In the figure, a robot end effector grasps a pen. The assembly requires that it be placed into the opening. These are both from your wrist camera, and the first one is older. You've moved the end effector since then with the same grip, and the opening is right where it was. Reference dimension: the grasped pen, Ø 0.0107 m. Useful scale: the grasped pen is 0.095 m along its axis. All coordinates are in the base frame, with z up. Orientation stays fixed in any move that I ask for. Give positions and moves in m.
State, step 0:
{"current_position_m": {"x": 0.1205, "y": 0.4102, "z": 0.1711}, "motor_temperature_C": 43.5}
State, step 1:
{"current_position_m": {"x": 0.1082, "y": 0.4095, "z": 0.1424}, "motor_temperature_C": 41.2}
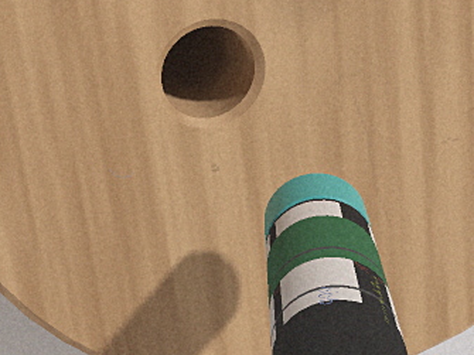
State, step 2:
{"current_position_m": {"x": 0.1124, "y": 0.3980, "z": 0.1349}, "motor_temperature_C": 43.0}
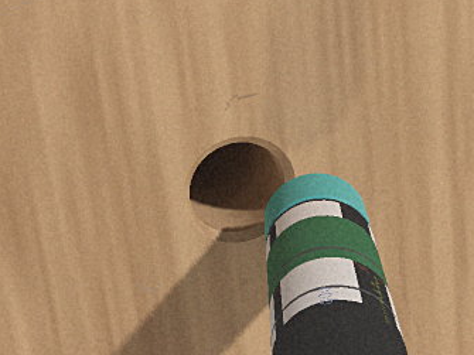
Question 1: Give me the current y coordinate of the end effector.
0.3980
